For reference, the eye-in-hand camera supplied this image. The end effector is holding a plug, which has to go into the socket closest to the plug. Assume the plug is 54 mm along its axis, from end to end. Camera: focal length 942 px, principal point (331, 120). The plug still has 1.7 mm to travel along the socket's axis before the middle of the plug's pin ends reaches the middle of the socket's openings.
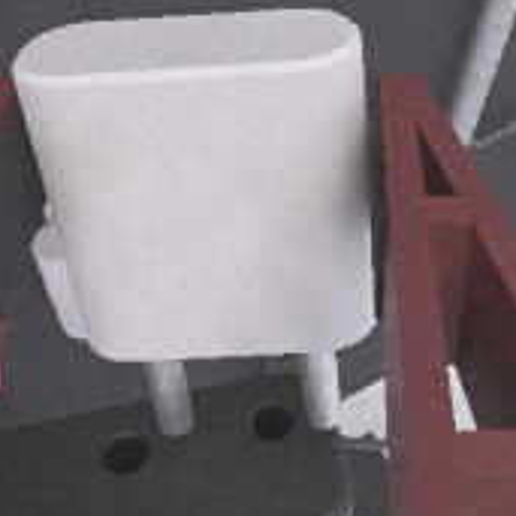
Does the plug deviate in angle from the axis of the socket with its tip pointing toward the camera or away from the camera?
toward
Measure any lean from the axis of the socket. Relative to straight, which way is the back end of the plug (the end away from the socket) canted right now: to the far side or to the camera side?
Far side
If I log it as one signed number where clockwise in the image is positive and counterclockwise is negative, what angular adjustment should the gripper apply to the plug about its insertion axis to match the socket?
-14°
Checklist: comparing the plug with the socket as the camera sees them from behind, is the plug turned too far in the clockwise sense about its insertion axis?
Yes
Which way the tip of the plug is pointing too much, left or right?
It points too much to the right.
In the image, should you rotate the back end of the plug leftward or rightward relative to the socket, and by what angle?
Rightward, 2°
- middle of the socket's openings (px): (199, 436)
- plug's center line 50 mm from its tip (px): (192, 79)
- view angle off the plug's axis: 42°
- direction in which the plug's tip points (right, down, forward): [0.07, 0.86, 0.51]
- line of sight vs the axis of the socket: 33°
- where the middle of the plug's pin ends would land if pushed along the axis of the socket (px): (251, 429)
